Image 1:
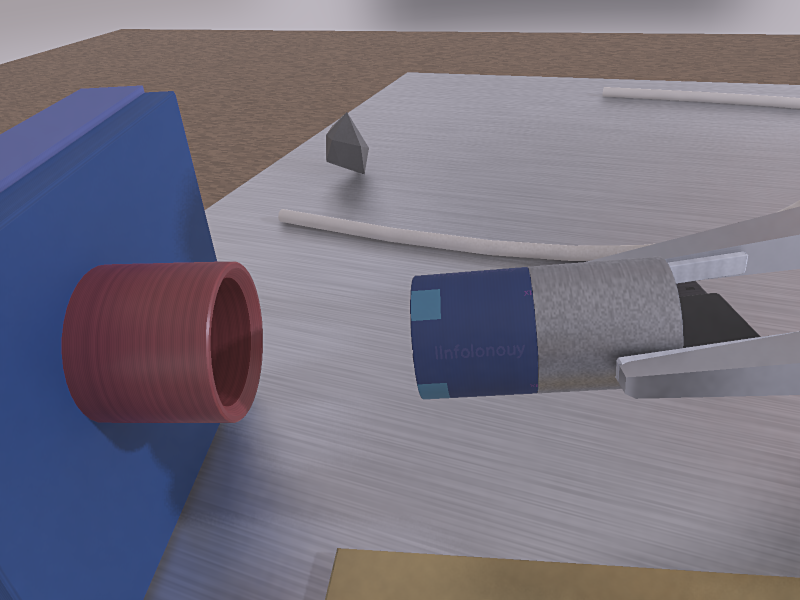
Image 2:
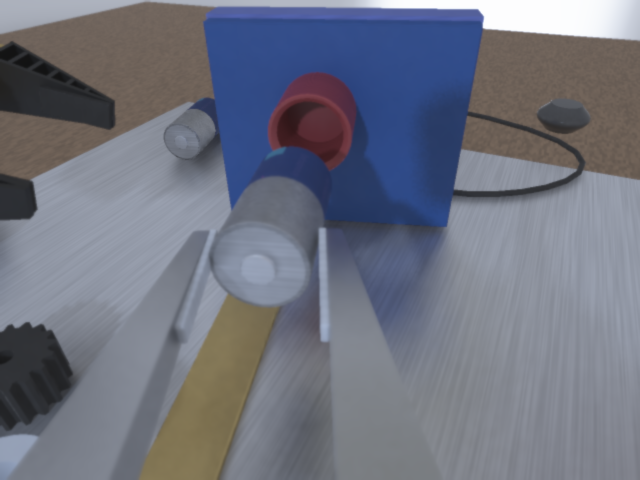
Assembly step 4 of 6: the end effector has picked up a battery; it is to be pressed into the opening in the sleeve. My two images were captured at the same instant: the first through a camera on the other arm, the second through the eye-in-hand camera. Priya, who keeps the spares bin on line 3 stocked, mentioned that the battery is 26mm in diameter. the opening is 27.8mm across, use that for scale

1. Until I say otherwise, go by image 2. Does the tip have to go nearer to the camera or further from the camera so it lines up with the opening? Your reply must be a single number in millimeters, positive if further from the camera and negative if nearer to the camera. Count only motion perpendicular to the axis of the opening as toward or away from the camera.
0.3
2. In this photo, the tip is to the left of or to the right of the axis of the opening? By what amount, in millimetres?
Right, 0.5 mm
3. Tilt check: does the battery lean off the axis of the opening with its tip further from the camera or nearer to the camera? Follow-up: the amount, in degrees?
Further, 4 degrees
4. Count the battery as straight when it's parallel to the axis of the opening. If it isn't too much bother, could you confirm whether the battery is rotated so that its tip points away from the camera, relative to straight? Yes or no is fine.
Yes
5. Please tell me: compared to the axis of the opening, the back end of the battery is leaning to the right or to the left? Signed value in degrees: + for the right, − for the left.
-1
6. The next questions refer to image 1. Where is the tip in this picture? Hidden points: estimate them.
(417, 337)
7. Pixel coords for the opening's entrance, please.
(239, 341)
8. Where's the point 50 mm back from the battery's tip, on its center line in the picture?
(665, 320)
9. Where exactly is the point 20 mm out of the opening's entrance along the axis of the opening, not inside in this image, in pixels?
(330, 340)
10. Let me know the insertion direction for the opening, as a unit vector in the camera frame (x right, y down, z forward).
[-0.99, 0.02, 0.10]
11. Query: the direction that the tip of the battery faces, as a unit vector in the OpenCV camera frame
[-0.99, 0.07, 0.14]
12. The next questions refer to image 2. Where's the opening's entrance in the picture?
(309, 136)
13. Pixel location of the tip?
(294, 182)
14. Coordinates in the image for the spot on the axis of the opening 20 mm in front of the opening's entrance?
(301, 158)
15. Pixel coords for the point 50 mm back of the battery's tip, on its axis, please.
(259, 268)
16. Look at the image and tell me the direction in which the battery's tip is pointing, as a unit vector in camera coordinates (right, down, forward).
[0.13, -0.53, 0.84]
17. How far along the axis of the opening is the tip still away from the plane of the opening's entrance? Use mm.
38.7 mm
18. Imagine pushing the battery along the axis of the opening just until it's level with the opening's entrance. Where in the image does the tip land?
(310, 136)
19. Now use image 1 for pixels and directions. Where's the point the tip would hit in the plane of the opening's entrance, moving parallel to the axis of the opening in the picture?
(239, 339)
